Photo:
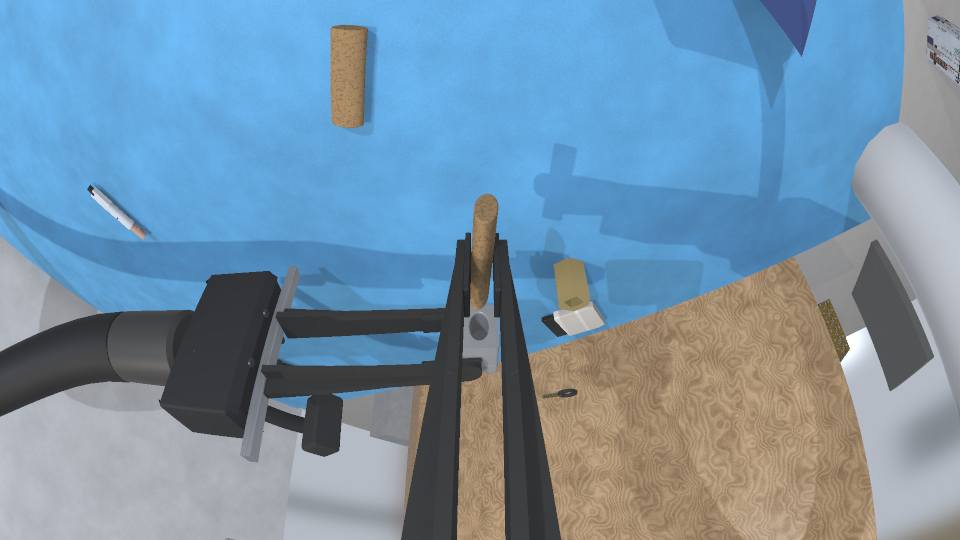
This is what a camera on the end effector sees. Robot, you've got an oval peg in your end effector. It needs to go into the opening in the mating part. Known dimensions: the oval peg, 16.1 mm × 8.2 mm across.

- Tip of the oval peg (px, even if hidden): [479, 295]
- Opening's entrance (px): [479, 325]
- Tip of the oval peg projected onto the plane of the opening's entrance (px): [479, 335]
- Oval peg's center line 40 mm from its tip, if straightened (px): [478, 220]

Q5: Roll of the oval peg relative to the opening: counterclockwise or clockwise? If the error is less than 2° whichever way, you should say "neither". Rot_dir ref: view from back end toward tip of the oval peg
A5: Clockwise

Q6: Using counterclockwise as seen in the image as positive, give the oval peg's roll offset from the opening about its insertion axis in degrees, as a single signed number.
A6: -6

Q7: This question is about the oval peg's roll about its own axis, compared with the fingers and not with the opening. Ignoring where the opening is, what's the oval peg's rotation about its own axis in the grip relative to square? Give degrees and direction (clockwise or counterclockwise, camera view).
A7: 7° clockwise

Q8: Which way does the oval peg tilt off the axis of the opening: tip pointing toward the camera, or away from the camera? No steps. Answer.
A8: Away

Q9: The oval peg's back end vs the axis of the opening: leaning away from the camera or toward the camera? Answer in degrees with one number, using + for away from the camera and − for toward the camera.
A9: -5

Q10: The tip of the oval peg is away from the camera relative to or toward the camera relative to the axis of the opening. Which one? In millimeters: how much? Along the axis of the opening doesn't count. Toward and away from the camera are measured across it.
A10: Toward, 6.4 mm

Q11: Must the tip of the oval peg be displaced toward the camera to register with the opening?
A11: No

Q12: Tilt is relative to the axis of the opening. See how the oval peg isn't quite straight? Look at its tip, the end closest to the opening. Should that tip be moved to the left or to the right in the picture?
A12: Right

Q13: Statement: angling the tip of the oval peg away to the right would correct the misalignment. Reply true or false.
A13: true
